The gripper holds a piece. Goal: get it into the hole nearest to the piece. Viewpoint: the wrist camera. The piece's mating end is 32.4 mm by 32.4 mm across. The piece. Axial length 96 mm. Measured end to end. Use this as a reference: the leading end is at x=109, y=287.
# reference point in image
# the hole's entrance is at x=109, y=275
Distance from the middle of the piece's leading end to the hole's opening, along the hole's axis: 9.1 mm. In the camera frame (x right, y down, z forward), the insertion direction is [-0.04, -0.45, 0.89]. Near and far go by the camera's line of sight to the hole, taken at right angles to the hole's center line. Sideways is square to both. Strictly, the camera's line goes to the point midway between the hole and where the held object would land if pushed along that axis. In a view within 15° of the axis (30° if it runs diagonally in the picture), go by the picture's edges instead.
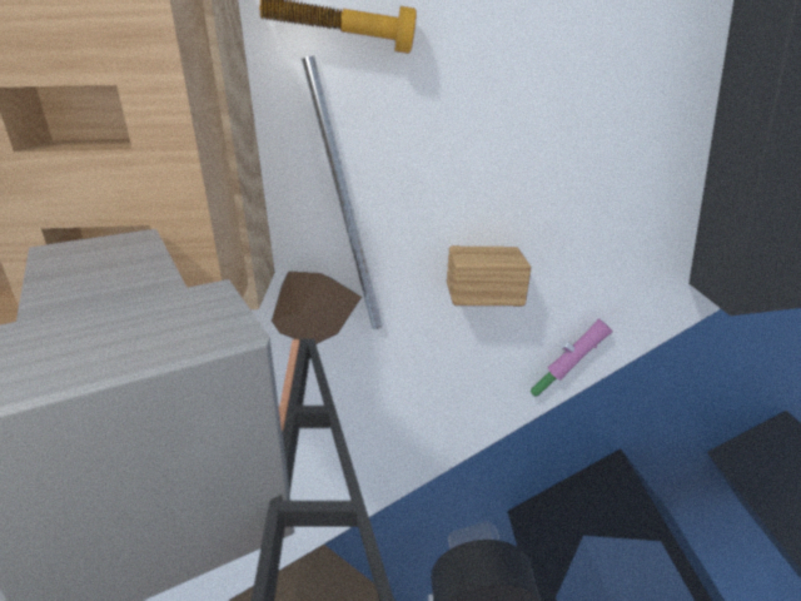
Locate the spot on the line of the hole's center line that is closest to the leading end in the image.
x=95, y=288

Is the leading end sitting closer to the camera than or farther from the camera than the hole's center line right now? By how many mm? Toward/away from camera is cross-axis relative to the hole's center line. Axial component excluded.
3 mm closer

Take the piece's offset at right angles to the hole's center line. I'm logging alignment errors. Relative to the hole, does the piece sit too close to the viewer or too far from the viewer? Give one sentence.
It sits too close to the viewer.

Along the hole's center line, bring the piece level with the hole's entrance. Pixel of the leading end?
x=122, y=275

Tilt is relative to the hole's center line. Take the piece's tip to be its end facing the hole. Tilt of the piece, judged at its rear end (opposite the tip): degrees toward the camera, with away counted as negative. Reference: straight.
22.9°
